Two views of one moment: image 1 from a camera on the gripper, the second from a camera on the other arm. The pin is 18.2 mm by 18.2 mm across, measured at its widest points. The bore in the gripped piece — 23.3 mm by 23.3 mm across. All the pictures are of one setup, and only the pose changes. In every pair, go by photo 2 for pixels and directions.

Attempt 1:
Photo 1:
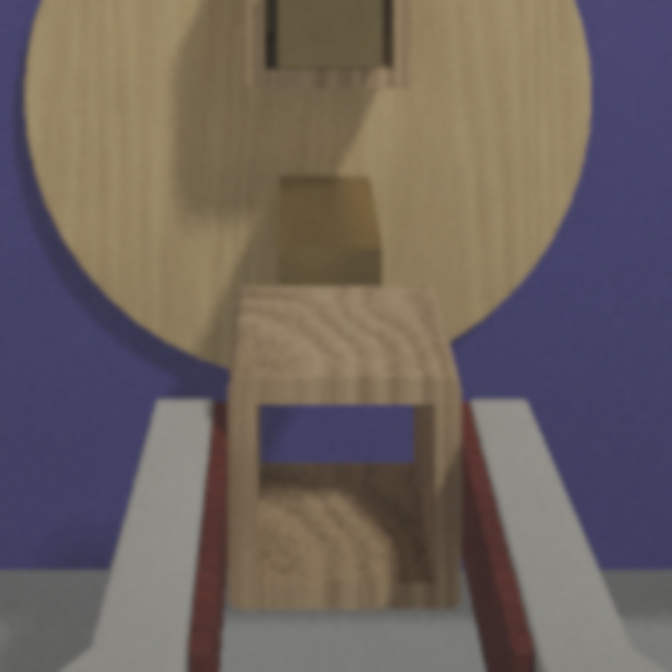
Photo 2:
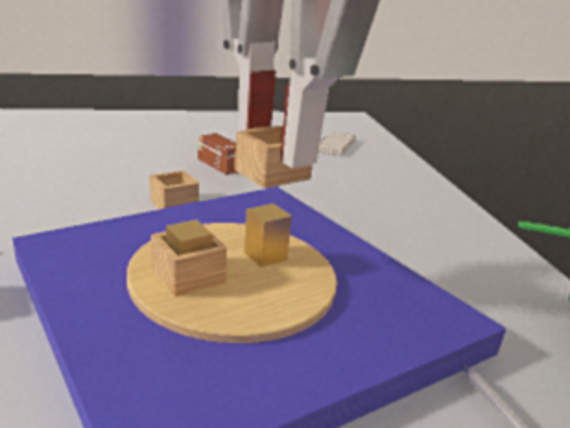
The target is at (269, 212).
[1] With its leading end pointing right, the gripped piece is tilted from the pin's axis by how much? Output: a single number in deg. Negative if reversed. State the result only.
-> 0.0
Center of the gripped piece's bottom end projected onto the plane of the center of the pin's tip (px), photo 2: (269, 212)

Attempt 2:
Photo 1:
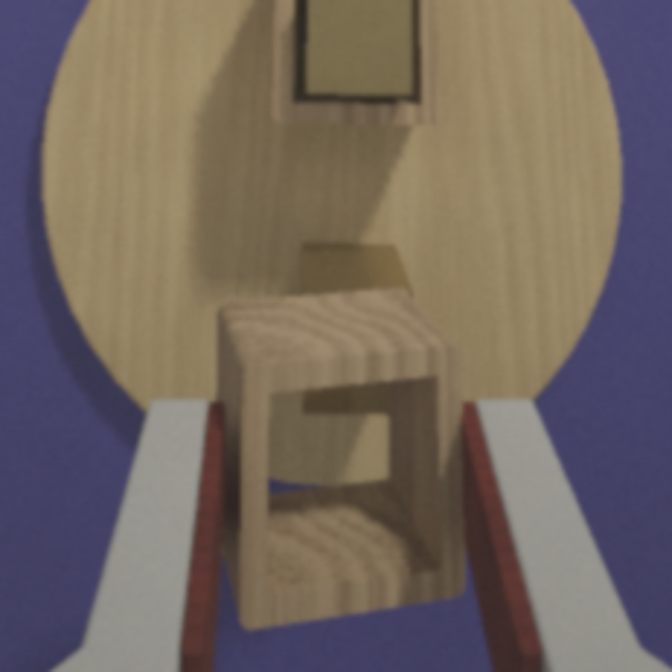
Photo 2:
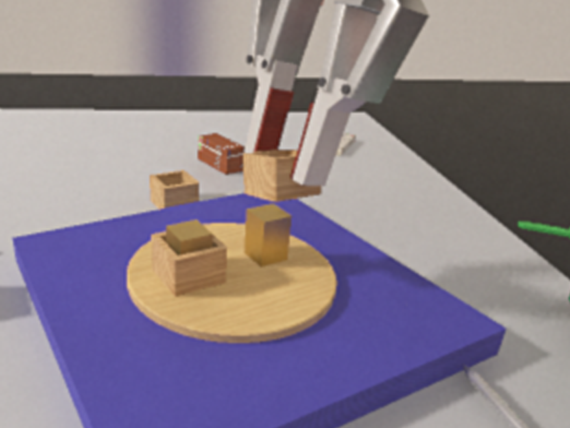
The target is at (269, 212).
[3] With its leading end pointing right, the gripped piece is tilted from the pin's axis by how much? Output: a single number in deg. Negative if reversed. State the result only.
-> 5.4
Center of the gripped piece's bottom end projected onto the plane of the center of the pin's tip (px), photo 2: (280, 217)

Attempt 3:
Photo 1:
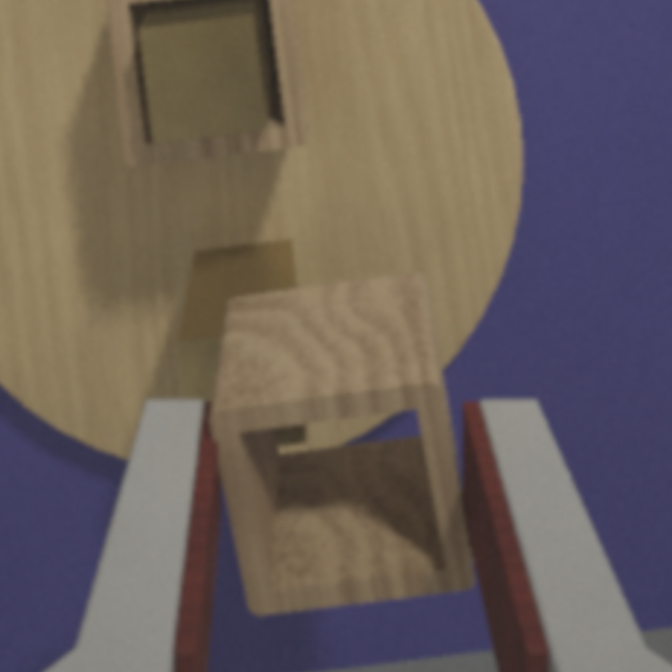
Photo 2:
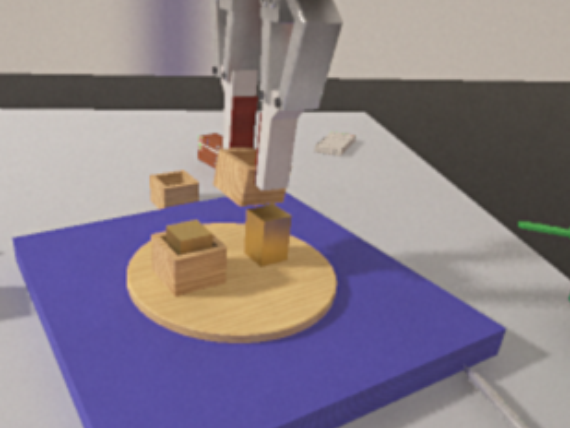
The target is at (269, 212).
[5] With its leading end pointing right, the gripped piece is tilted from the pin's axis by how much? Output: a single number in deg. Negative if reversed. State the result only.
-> -8.2
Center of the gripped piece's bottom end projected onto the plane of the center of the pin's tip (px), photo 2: (247, 203)

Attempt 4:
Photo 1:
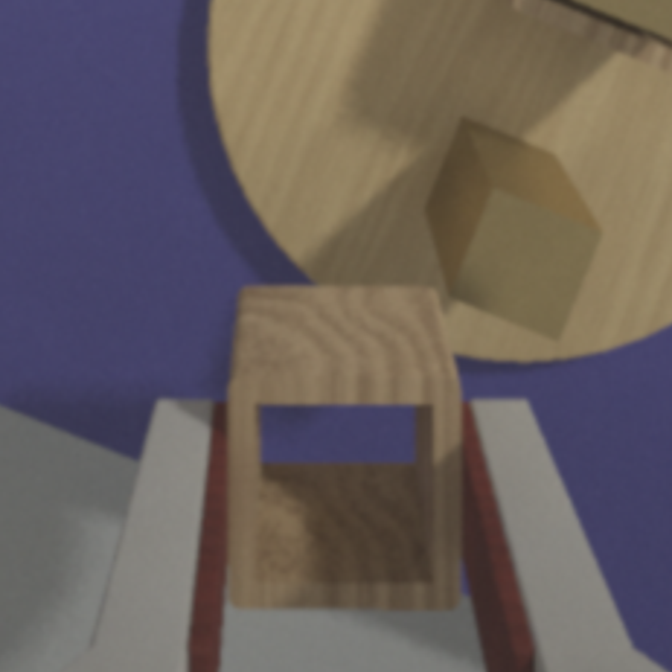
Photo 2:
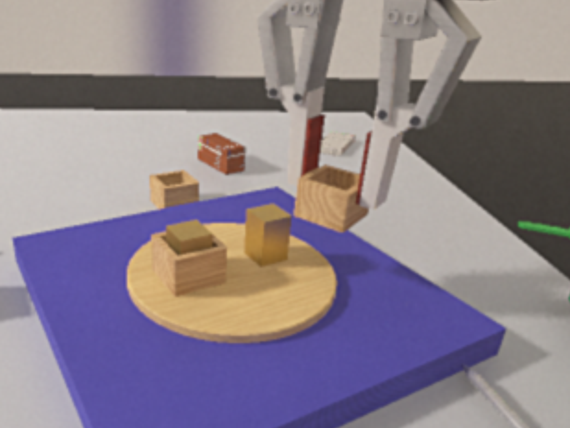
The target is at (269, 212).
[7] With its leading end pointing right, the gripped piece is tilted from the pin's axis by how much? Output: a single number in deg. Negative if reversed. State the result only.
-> -0.3
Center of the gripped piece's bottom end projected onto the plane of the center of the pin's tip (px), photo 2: (330, 217)

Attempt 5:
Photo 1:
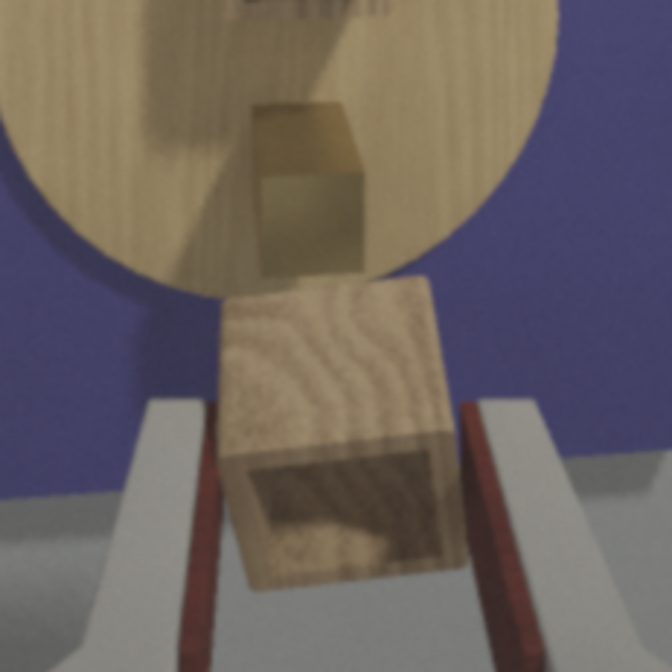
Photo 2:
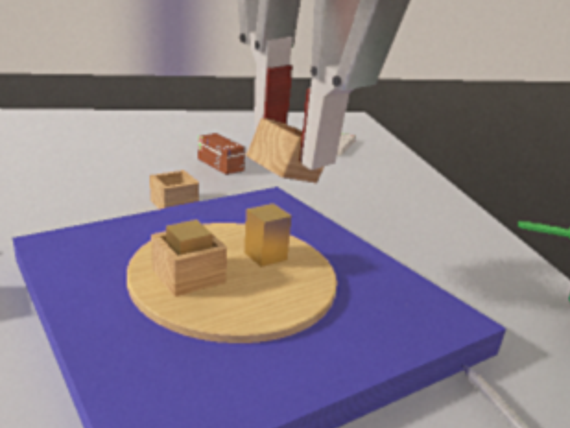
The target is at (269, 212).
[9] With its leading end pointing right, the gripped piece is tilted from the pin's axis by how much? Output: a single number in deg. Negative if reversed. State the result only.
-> -17.7
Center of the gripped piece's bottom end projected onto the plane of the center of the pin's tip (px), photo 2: (277, 210)
